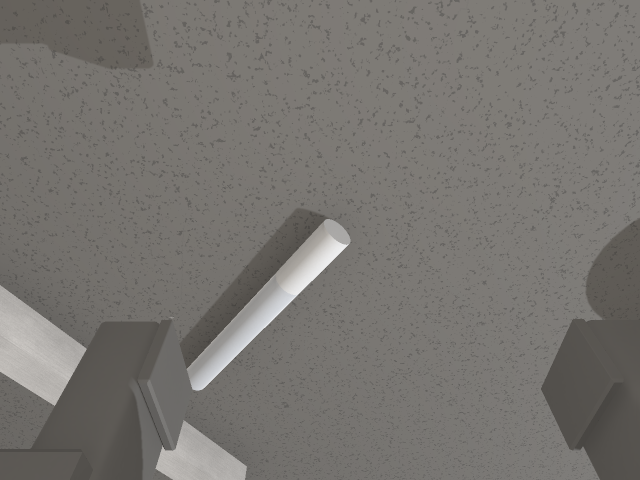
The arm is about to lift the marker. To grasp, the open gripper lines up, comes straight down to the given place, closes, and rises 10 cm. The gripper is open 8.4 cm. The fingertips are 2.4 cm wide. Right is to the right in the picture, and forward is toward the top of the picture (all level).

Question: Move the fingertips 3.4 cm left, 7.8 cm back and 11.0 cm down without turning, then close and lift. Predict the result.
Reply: It's held firmly, and lifts cleanly.

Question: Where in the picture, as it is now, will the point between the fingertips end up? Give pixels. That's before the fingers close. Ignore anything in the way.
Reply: (278, 289)

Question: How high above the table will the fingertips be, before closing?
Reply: 0.5 cm
